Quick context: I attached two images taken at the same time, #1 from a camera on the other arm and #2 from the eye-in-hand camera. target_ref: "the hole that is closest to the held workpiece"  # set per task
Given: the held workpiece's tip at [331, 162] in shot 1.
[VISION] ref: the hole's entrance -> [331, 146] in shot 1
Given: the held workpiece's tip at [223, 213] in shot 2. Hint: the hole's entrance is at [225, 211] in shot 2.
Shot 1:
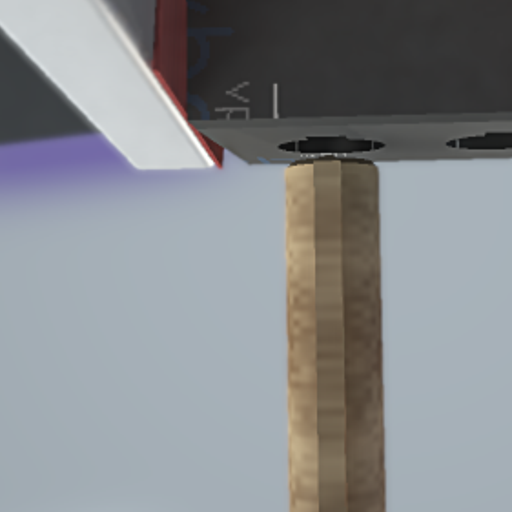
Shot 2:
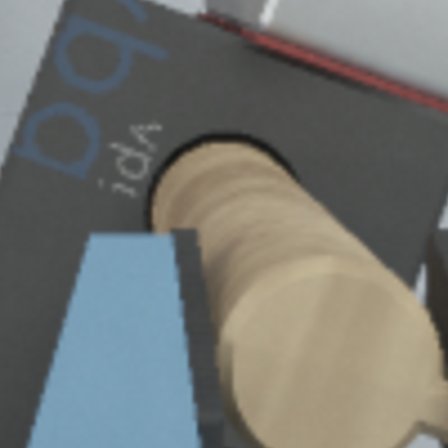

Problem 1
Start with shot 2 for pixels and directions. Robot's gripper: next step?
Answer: It's lined up and straight, so guide it straight in.
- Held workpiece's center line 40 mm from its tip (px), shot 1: [337, 468]
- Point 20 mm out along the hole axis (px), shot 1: [334, 296]
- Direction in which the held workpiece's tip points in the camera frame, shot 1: [-0.02, -1.00, 0.10]
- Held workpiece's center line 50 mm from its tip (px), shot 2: [291, 312]
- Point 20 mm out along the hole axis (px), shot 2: [244, 242]
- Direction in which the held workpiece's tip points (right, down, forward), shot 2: [-0.01, -0.05, 1.00]
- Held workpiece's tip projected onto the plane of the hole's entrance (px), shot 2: [221, 210]
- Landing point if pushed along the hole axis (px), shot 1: [331, 146]
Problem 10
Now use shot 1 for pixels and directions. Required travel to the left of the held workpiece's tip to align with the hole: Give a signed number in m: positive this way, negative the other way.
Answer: 0.000
